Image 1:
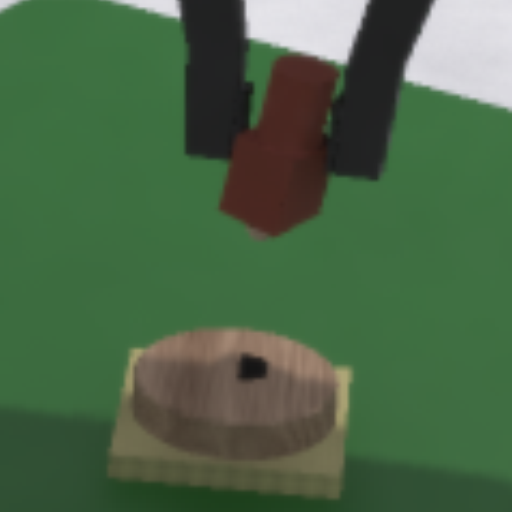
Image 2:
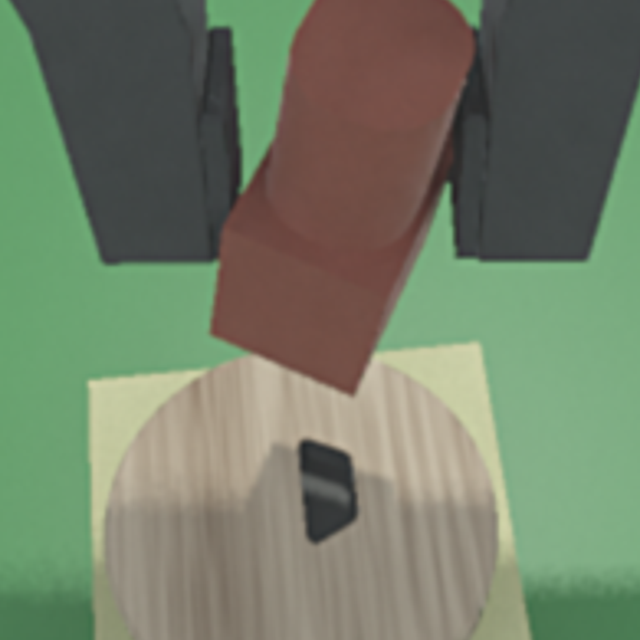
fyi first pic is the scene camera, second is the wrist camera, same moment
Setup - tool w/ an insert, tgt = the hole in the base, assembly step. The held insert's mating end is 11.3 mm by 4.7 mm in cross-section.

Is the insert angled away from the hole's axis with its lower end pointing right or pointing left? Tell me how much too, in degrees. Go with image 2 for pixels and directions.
9.0° left
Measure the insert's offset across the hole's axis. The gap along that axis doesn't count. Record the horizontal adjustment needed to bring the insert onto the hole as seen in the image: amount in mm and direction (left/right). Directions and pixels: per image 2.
0.7 mm right
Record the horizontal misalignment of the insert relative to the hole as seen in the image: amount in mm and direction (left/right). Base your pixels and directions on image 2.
0.7 mm left
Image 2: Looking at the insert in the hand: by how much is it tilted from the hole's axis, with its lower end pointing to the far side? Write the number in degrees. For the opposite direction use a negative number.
-0.4
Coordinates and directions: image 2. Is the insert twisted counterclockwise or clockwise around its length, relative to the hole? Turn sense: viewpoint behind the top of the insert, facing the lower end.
Clockwise
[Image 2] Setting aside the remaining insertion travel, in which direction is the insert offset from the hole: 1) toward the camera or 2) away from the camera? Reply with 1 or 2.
2
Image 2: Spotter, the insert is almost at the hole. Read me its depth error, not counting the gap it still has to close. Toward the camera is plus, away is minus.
-6.3 mm
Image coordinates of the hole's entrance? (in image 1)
(253, 367)
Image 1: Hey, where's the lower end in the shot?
(262, 237)
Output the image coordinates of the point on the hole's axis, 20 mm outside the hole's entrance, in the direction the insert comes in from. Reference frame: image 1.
(260, 282)
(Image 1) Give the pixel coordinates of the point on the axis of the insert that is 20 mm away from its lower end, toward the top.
(284, 151)
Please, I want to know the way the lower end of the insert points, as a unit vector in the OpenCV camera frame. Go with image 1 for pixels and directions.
[-0.23, 0.85, 0.48]
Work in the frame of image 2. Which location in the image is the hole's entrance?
(328, 488)
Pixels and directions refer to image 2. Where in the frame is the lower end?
(312, 317)
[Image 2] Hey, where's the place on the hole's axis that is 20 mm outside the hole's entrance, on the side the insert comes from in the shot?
(325, 410)
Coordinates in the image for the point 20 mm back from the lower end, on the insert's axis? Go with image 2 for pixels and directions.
(344, 198)
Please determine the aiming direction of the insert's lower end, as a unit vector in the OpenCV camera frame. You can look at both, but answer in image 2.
[-0.17, 0.48, 0.86]
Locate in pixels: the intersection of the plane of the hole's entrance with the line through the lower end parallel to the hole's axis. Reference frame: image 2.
(319, 436)
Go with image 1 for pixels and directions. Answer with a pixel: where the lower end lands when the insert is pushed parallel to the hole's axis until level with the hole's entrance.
(253, 354)
